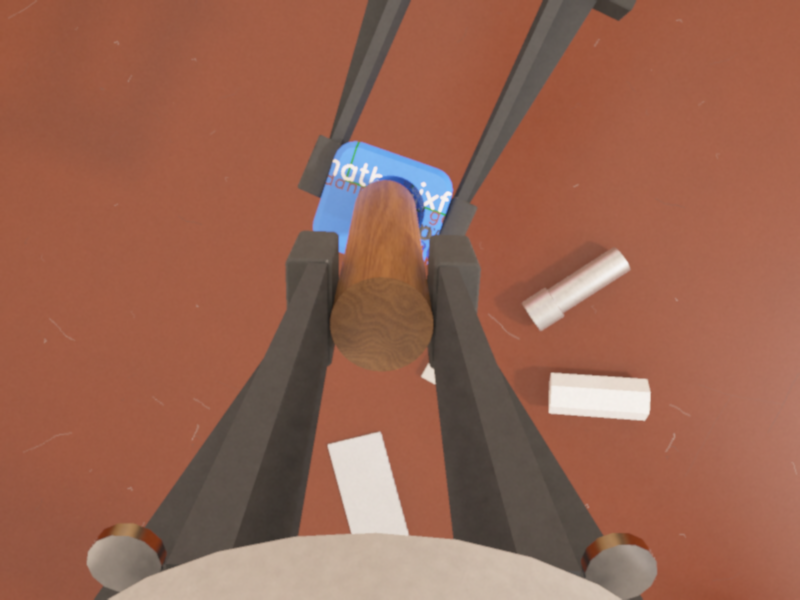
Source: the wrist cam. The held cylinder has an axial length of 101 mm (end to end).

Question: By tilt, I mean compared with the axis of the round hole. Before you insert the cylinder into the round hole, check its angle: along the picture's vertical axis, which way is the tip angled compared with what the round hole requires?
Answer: Up
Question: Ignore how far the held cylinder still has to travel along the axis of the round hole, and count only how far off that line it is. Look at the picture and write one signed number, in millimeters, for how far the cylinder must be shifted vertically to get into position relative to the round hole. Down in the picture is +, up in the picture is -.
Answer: -0.8 mm
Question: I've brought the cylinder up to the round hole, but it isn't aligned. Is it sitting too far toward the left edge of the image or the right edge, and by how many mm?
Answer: The left edge, 2.1 mm
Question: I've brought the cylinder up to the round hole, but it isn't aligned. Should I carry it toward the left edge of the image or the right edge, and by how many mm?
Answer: The right edge, 2.1 mm
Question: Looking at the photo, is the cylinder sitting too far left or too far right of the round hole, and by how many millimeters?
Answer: Too far left, 2.1 mm
